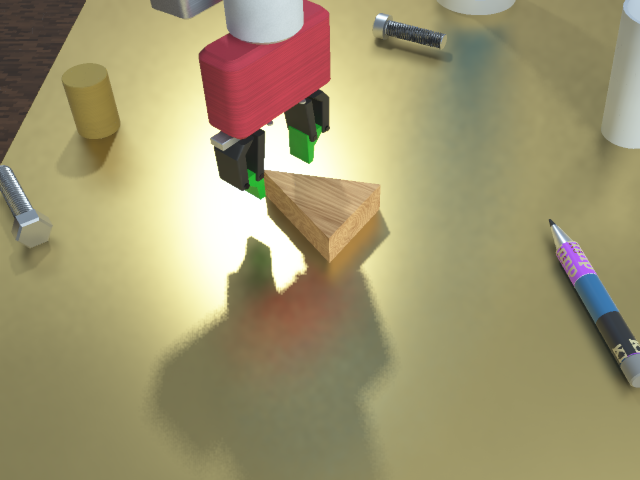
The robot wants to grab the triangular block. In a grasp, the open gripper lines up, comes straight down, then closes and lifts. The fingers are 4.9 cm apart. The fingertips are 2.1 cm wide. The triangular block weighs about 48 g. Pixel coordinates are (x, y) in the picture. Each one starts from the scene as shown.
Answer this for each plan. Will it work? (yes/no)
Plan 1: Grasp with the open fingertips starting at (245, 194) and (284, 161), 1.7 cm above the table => yes
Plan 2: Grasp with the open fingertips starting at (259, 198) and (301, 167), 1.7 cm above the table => yes
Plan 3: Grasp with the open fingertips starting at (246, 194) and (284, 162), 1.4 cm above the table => yes
